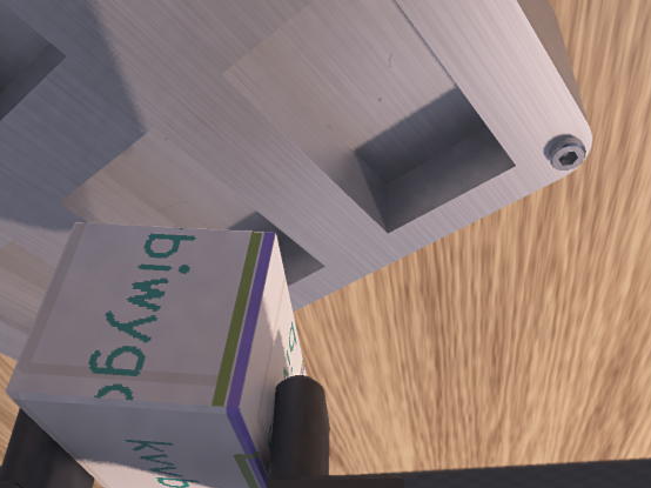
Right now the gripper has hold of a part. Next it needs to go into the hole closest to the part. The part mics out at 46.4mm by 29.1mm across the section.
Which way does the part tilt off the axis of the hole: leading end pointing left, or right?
Right

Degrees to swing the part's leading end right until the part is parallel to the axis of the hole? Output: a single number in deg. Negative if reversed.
-4.7

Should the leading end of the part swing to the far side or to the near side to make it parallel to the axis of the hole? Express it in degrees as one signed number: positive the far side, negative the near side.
4.4

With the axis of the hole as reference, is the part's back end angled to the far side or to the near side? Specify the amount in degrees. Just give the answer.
4.4 degrees to the far side

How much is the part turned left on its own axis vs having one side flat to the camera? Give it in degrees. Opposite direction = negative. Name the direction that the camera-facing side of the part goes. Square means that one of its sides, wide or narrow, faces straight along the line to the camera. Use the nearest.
20.1

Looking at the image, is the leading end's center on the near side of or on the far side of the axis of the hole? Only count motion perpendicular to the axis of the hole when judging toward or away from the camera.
Near side

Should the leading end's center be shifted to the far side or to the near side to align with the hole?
Far side

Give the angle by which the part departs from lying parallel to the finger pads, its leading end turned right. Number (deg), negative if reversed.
5.8

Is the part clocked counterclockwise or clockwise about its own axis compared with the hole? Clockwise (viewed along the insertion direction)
Clockwise

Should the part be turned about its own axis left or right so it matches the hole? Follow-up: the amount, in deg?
35.7 degrees left

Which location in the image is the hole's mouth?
[199, 236]

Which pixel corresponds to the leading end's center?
[212, 316]

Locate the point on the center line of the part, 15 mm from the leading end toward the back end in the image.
[192, 394]

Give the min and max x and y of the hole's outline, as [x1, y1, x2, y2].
[58, 127, 325, 315]

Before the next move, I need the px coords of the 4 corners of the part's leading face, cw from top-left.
[82, 222], [272, 232], [306, 384], [169, 375]

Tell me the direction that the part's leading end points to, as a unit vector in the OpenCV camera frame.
[0.09, -0.86, 0.51]

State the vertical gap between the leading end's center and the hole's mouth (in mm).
30.7

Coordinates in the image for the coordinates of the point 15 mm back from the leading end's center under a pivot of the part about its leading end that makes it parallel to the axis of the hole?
[200, 392]

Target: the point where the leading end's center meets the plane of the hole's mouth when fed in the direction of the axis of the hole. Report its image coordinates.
[230, 190]
